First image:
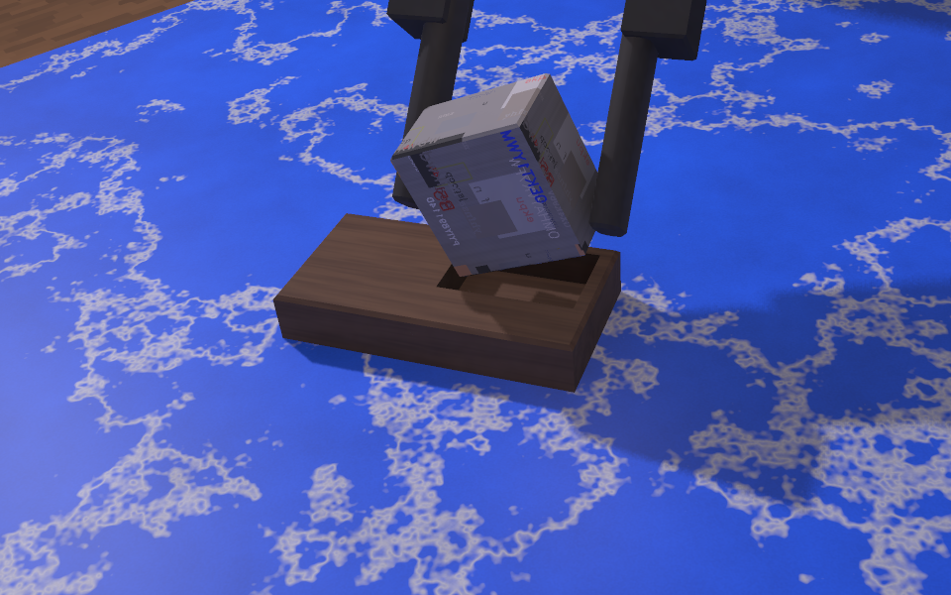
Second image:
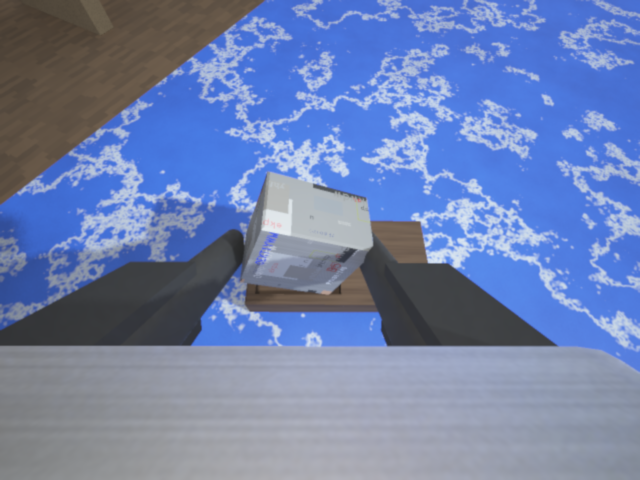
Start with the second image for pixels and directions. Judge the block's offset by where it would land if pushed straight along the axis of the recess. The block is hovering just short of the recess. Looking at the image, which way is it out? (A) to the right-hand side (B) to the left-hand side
B

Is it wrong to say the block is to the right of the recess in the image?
Yes

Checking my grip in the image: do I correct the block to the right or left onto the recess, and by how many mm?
Right, 6.2 mm

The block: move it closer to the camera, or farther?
Farther

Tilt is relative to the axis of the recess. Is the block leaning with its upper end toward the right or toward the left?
Its upper end is leaning toward the right.

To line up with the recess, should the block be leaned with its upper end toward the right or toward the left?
Its upper end should be leaned toward the left.

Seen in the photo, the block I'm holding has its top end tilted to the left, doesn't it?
No
